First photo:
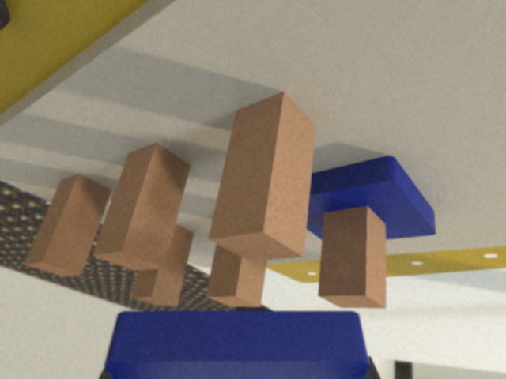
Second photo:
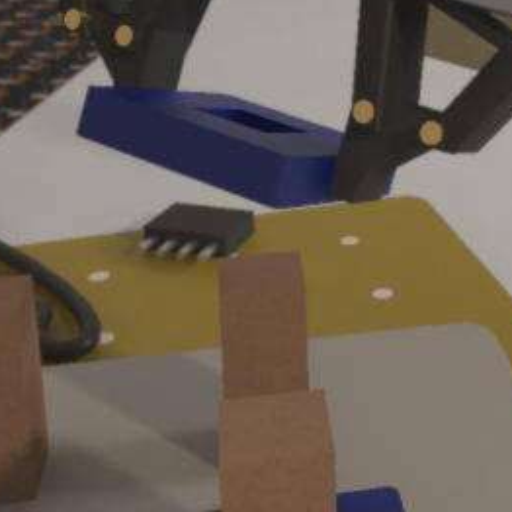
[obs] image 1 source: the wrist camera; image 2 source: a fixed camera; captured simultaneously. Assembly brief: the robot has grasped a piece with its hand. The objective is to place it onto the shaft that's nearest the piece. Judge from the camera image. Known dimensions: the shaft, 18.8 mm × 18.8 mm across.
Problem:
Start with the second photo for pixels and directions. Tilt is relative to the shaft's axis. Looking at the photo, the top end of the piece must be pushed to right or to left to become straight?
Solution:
left
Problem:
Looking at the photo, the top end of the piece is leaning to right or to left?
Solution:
right
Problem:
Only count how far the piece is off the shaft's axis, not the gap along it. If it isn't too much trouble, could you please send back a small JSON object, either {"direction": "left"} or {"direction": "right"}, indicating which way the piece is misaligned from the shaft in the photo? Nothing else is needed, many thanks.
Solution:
{"direction": "left"}
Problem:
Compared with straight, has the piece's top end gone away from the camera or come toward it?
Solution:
Away
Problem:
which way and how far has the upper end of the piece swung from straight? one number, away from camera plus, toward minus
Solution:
+9°
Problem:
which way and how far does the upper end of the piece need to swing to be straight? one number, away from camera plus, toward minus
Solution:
-9°
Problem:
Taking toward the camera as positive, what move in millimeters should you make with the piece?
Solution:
-4.5 mm
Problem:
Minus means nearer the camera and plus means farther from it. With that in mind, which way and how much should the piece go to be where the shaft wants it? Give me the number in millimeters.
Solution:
+4.5 mm
